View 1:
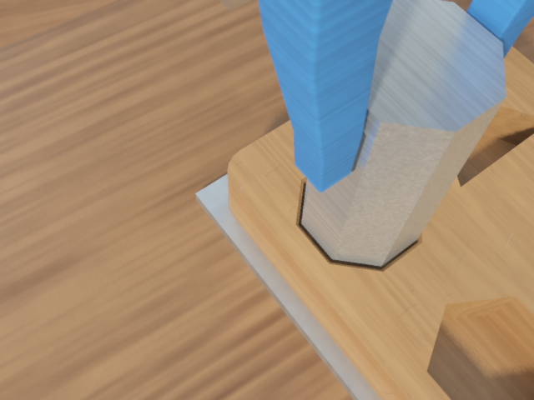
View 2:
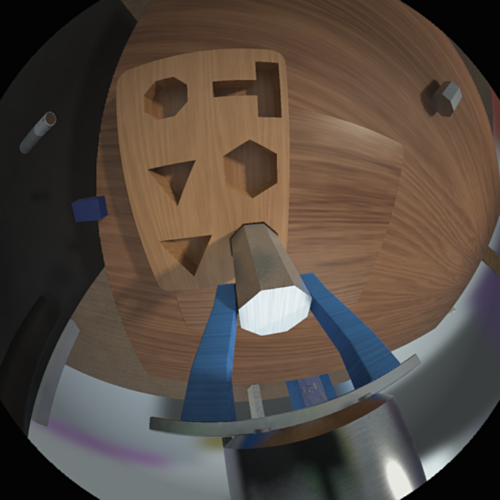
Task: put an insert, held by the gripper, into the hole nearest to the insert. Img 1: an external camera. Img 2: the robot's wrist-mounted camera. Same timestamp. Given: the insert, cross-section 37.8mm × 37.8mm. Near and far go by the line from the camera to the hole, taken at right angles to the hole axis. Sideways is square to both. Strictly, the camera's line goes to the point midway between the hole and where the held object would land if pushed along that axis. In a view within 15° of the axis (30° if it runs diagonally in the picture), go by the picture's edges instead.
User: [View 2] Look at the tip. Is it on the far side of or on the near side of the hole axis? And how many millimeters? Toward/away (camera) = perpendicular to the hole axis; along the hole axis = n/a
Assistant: 0 mm
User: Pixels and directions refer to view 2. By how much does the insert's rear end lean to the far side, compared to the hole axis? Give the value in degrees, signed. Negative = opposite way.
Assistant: 0.0
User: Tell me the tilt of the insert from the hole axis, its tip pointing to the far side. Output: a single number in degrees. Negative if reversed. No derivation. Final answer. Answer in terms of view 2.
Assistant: 0.0
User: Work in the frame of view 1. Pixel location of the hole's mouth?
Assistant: (360, 210)
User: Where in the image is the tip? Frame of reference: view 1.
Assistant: (360, 210)
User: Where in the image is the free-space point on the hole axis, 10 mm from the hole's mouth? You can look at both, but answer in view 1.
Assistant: (365, 195)
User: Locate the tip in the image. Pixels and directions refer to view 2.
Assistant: (254, 244)
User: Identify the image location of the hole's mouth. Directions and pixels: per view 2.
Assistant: (254, 244)
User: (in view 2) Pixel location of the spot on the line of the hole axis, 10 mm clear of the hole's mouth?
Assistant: (256, 251)
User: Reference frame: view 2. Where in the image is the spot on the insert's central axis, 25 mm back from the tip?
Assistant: (259, 261)
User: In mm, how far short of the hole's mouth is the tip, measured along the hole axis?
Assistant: 0 mm
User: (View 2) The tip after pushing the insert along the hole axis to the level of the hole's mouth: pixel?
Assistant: (254, 244)
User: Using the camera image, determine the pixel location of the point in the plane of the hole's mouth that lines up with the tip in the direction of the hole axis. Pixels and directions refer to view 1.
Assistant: (360, 210)
